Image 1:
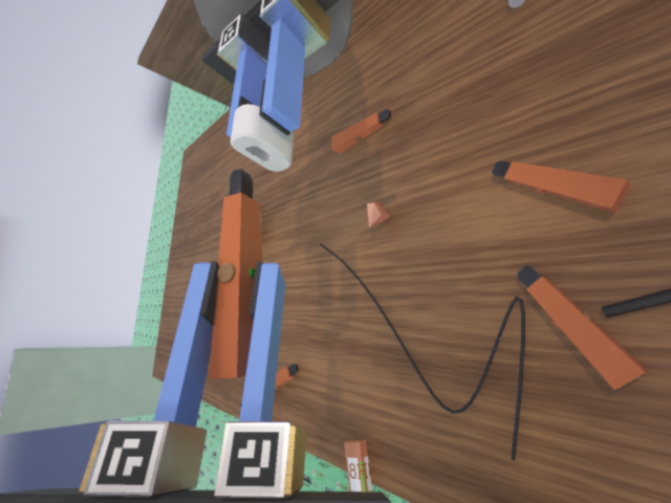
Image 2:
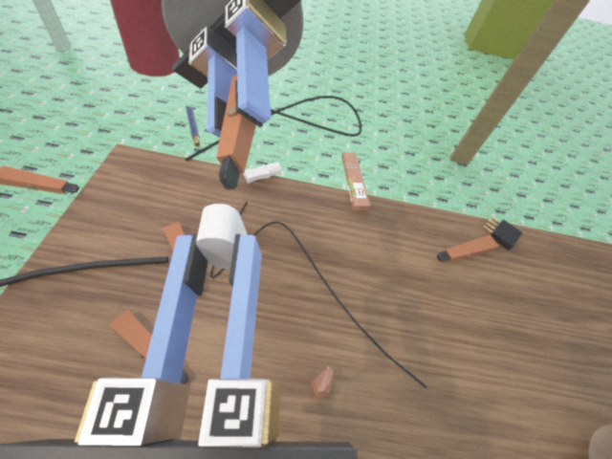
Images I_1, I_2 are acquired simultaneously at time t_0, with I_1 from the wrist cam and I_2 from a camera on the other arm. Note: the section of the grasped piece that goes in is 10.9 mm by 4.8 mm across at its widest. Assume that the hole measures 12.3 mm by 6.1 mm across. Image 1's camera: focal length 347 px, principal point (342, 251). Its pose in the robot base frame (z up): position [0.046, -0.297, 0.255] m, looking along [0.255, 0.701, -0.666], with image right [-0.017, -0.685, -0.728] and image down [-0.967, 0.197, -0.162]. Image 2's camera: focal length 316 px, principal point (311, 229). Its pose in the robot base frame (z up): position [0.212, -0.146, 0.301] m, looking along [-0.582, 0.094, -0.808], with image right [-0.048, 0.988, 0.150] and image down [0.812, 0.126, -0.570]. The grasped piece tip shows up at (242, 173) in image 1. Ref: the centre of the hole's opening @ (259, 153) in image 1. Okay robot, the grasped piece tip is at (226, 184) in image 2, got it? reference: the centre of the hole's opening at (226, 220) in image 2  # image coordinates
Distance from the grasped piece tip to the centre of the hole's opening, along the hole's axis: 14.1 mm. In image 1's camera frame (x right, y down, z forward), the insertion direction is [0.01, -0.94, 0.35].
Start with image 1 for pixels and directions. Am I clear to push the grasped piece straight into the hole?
Not yet. Tilt the grasped piece's tail end 5 deg left and 3 deg closer to the camera, pivoting on its leading end. Roll it 15 deg counterclockwise, as seen from its tail end. Move the grasped piece 5.8 mm right and 4.3 mm farther from the camera. Then push it straight in.

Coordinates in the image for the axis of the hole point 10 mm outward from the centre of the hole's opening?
(257, 172)

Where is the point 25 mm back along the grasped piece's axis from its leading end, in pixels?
(241, 229)

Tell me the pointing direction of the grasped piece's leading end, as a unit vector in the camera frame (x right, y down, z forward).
[-0.06, -0.96, 0.27]

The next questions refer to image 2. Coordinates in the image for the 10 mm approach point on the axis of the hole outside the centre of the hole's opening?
(229, 201)

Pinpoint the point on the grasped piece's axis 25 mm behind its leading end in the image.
(234, 147)

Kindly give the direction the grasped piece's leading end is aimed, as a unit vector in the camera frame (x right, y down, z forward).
[0.00, 0.80, -0.59]

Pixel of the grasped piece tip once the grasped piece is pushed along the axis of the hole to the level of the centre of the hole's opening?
(221, 211)

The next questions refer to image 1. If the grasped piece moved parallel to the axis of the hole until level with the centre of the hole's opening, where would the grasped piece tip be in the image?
(246, 145)

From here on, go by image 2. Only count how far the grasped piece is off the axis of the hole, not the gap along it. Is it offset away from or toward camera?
Toward

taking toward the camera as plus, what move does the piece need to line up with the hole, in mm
-6.8 mm
